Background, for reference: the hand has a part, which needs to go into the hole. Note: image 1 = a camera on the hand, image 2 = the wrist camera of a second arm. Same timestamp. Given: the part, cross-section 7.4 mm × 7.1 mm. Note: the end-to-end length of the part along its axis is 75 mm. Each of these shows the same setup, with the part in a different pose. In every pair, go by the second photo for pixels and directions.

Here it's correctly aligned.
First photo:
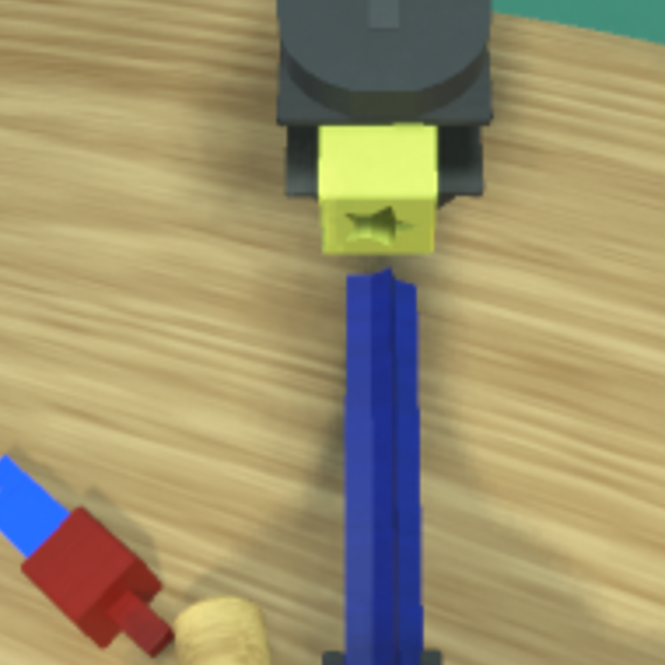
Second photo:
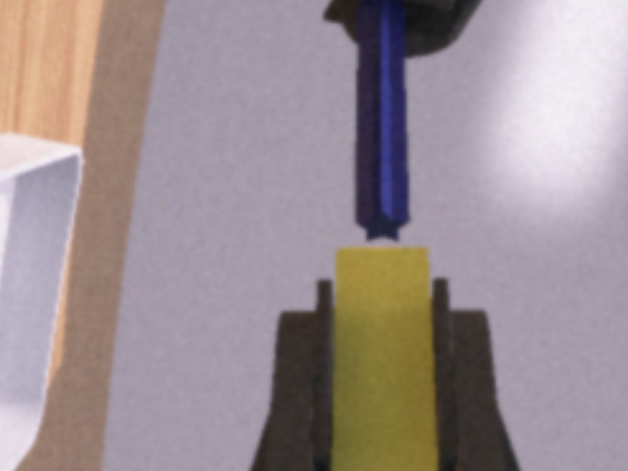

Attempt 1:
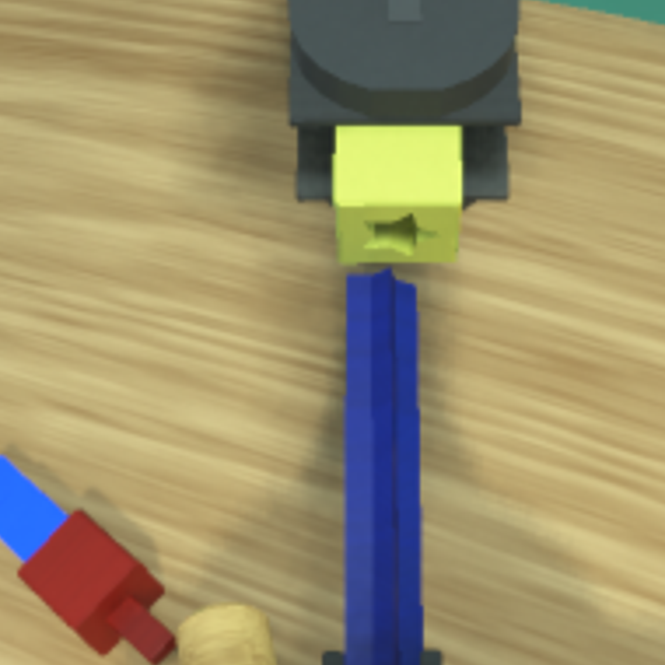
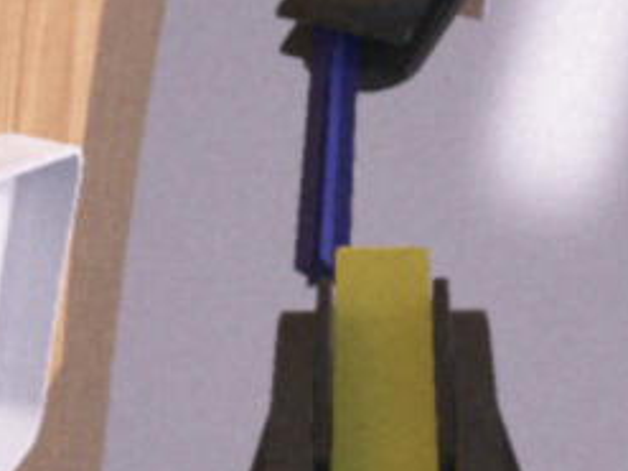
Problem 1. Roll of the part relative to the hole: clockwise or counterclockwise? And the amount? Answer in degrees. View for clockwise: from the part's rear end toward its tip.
0°
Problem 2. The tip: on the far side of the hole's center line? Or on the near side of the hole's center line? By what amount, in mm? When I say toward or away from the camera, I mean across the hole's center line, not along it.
Far side, 2.2 mm
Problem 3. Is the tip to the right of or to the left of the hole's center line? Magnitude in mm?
Left, 7.9 mm
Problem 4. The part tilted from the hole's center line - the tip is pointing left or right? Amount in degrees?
Left, 1°
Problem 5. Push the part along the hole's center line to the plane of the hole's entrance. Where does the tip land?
[321, 281]

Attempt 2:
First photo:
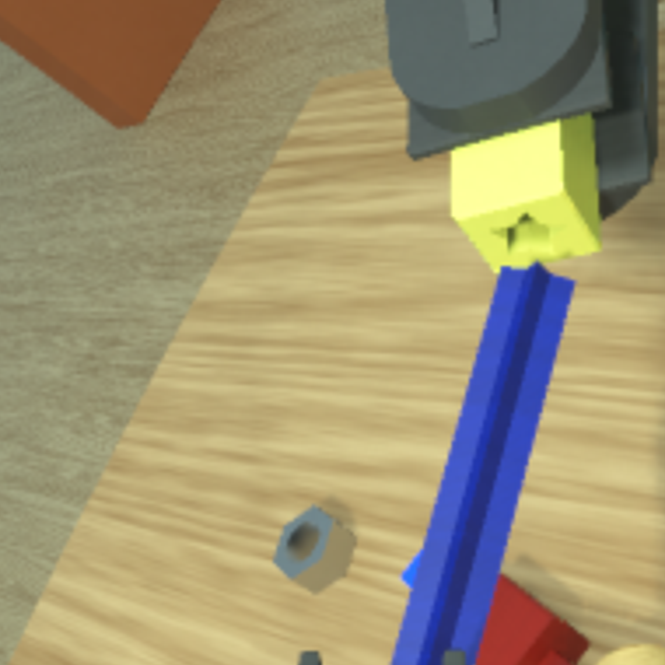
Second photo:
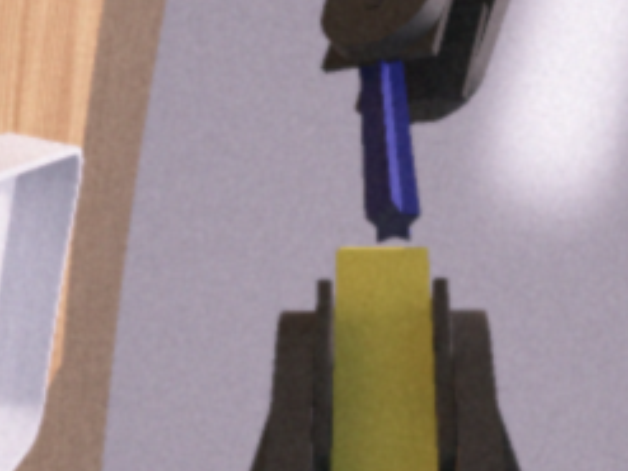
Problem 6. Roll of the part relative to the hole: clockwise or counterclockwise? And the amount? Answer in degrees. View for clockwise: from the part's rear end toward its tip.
Clockwise, 2°
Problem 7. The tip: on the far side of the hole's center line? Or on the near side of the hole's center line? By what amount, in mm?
Near side, 1.5 mm
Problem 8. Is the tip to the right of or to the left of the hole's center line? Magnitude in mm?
Right, 1.5 mm
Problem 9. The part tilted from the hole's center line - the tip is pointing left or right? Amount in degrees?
Right, 2°
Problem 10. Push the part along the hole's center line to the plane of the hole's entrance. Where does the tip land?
[393, 265]

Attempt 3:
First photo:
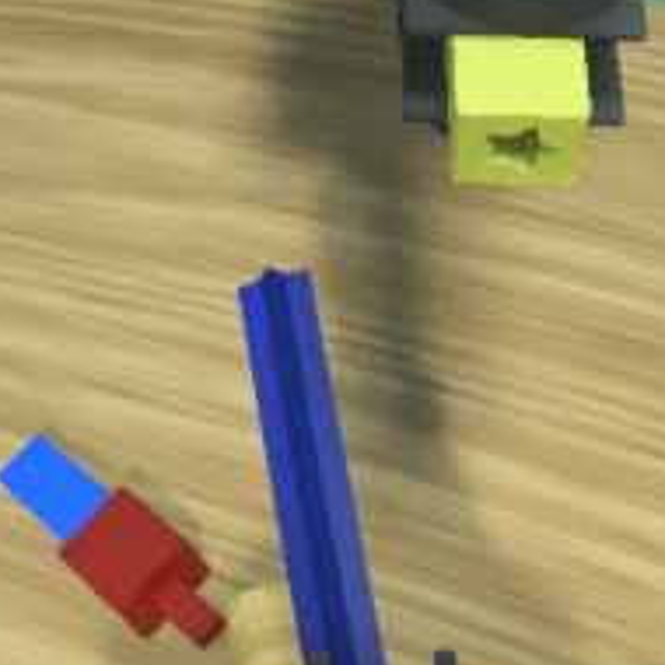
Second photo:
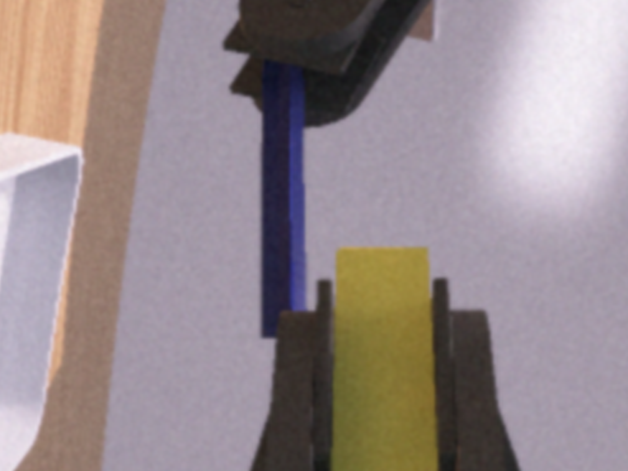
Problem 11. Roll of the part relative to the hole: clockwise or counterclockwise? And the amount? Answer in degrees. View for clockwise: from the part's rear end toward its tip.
Counterclockwise, 28°
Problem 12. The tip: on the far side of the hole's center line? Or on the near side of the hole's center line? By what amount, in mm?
Far side, 24.0 mm
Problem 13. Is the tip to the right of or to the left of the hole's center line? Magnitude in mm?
Left, 13.8 mm
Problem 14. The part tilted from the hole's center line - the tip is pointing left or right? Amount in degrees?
Right, 3°
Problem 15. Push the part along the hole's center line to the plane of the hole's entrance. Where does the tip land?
[280, 362]
